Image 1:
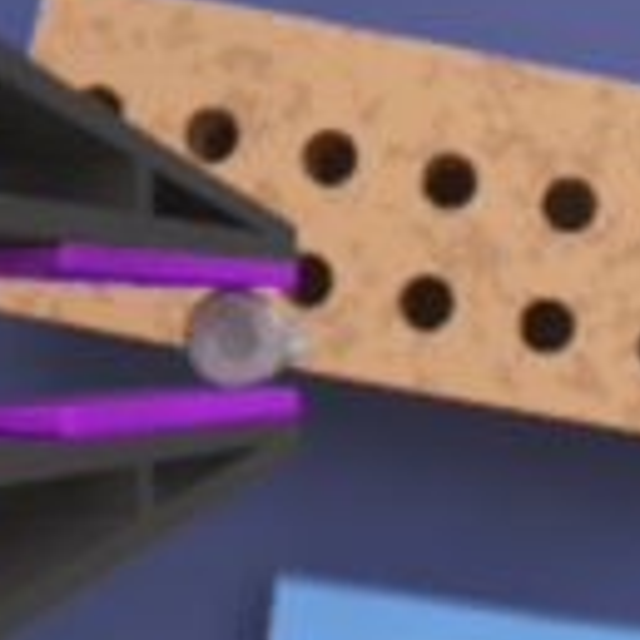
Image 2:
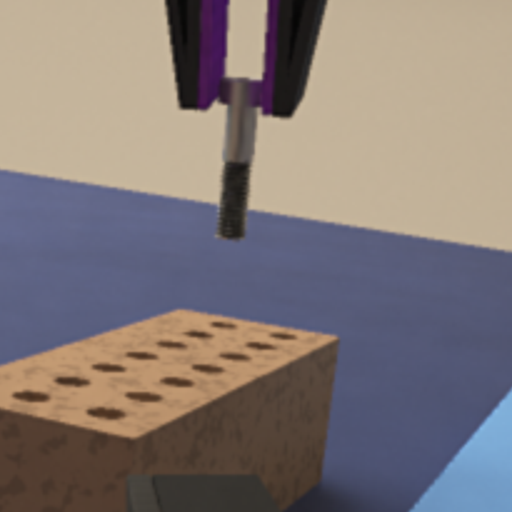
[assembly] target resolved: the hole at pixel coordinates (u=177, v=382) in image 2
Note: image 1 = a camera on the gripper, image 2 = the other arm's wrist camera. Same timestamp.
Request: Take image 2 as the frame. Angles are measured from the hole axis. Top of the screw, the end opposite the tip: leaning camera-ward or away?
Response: Camera-ward

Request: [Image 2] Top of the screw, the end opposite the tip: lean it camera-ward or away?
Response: Away

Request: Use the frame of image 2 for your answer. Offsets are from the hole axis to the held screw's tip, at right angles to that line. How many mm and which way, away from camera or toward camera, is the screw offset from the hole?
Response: 0.9 mm toward the camera.

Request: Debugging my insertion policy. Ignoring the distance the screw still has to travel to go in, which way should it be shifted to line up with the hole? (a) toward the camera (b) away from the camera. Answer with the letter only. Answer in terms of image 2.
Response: b

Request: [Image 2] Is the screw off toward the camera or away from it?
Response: toward

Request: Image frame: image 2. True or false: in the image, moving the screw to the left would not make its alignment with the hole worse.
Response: True

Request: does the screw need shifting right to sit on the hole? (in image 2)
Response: no

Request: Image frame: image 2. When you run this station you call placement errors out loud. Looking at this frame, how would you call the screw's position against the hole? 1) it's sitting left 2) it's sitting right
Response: 2
